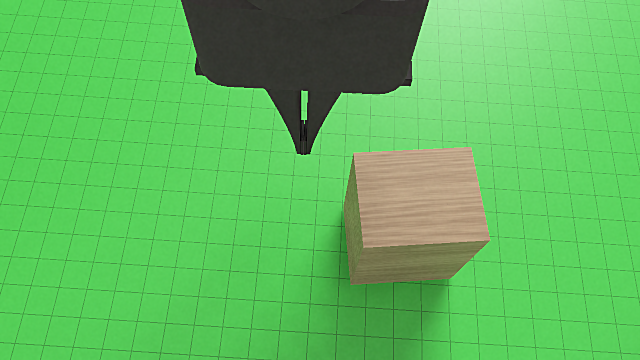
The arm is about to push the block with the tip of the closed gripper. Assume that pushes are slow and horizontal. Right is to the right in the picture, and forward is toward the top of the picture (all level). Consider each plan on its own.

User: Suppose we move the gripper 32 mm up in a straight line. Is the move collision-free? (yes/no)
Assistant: yes

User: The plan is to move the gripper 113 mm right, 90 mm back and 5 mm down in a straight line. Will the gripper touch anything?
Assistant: Yes

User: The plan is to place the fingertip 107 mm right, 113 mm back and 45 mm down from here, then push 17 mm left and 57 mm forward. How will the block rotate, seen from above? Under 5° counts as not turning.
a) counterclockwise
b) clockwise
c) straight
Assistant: a

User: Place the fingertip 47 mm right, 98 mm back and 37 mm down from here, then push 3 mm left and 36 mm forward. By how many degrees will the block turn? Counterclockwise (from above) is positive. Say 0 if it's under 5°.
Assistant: -17

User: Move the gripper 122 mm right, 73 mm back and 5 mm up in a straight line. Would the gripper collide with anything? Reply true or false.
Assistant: true
